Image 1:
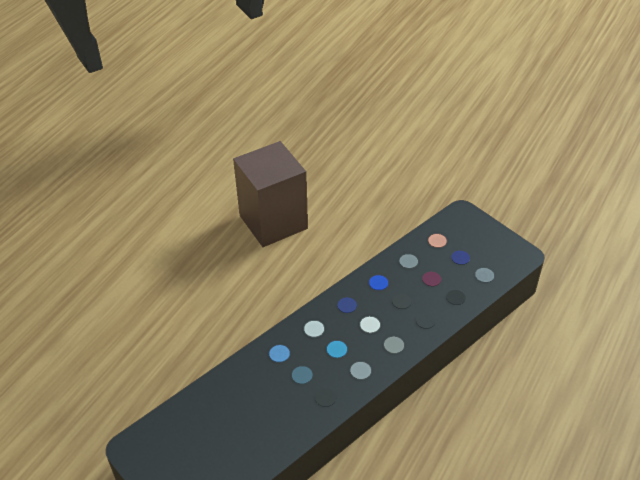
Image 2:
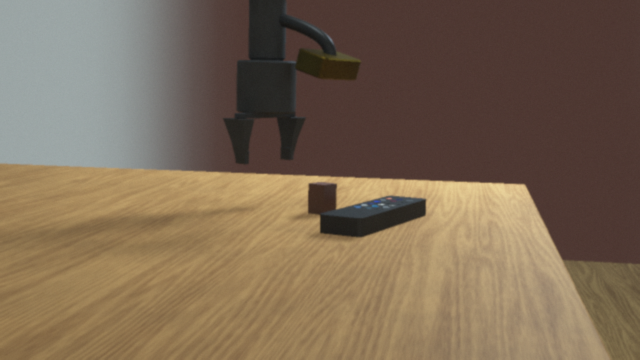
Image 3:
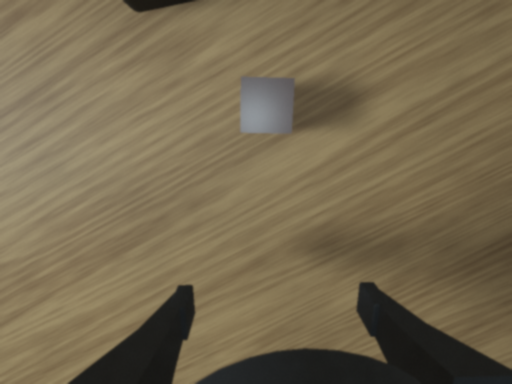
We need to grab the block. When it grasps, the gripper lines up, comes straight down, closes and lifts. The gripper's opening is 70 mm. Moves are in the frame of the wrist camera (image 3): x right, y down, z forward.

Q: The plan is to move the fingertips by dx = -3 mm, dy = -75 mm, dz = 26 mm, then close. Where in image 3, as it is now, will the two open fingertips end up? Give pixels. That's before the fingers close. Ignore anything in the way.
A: (200, 137) and (333, 136)

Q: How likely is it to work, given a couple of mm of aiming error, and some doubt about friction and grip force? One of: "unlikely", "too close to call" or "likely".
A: likely

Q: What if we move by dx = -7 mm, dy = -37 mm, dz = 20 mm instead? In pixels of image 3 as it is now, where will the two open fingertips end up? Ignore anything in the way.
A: (189, 209) and (328, 207)

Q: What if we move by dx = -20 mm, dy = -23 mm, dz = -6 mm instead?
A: (141, 249) and (313, 246)
